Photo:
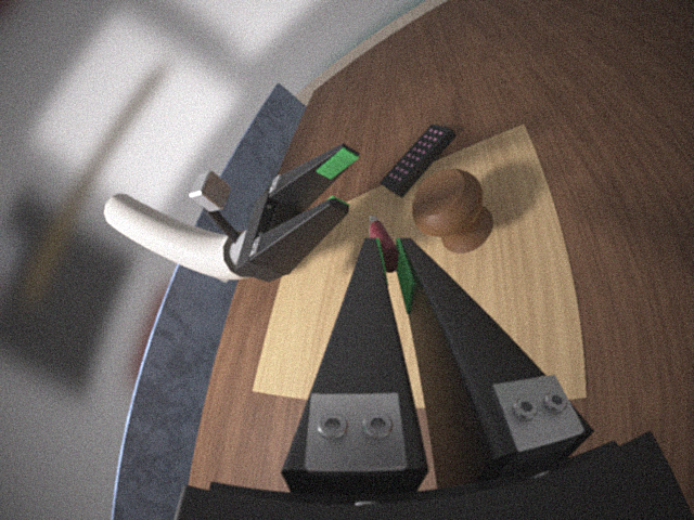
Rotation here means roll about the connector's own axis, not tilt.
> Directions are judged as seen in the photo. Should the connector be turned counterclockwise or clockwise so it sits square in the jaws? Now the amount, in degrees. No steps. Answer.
Clockwise, 1°

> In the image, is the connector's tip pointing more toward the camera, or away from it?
Away

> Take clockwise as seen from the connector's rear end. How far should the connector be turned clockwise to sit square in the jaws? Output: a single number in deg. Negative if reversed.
1
